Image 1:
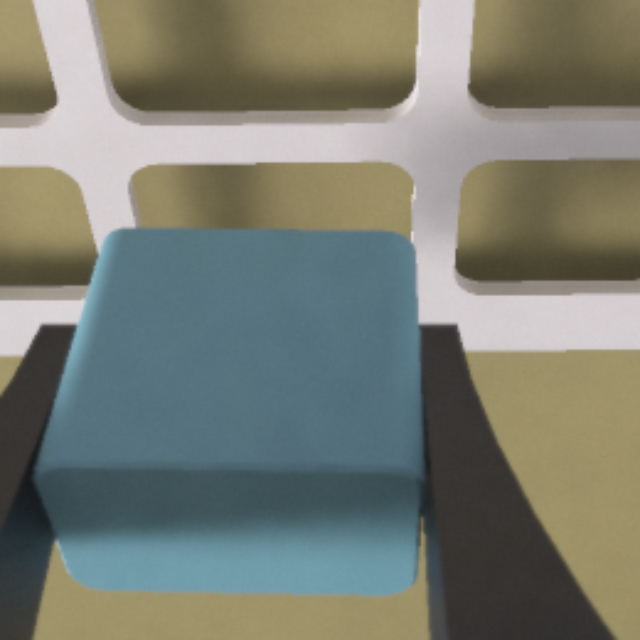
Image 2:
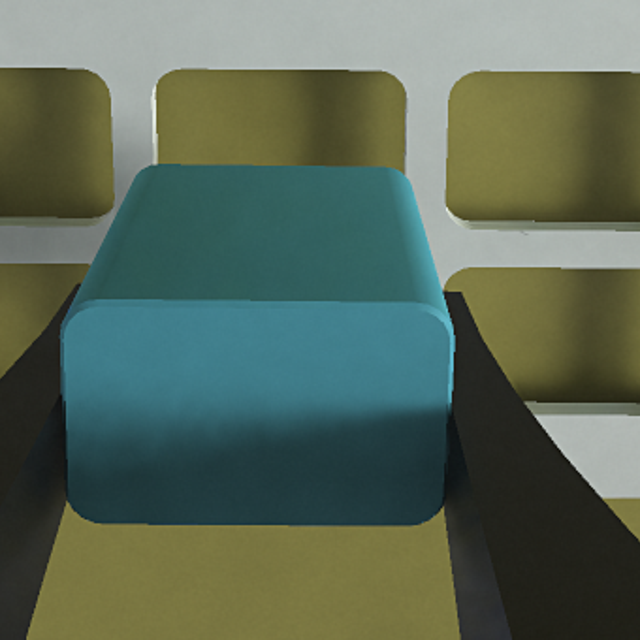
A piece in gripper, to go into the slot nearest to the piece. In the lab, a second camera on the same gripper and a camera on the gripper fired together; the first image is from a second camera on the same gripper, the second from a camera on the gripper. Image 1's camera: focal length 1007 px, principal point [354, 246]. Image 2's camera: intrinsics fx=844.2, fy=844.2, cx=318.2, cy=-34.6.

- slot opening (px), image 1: [275, 234]
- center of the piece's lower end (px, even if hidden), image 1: [263, 297]
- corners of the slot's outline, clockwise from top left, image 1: [122, 164], [415, 161], [410, 296], [151, 299]
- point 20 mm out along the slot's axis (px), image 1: [265, 350]
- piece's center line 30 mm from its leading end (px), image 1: [235, 531]
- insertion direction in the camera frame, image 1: [0.00, -0.68, 0.73]
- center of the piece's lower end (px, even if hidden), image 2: [271, 248]
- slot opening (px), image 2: [279, 150]
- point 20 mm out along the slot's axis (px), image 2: [270, 213]
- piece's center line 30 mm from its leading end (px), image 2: [257, 415]
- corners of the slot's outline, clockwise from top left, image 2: [150, 68], [408, 70], [404, 229], [155, 227]
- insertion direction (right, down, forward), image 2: [0.01, -0.16, 0.99]
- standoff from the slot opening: 17.2 mm
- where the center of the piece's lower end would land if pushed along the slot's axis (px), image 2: [279, 189]
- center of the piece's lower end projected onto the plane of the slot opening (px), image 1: [272, 200]
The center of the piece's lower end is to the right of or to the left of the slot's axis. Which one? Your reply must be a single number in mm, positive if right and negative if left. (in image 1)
-0.7
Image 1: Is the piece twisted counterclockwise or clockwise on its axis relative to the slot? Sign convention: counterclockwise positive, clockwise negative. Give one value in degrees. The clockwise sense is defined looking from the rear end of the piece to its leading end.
-1
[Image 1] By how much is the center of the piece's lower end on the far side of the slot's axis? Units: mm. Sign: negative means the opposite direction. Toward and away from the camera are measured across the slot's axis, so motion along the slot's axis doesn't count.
-5.8
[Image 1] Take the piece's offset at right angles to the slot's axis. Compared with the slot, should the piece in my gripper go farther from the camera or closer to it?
It should go farther from the camera.
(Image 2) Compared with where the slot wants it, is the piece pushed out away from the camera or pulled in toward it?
Pushed out
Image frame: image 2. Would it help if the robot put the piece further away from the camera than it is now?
No
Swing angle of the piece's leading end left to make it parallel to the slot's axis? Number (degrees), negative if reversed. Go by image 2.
-1
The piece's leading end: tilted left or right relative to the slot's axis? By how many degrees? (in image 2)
left, 1°
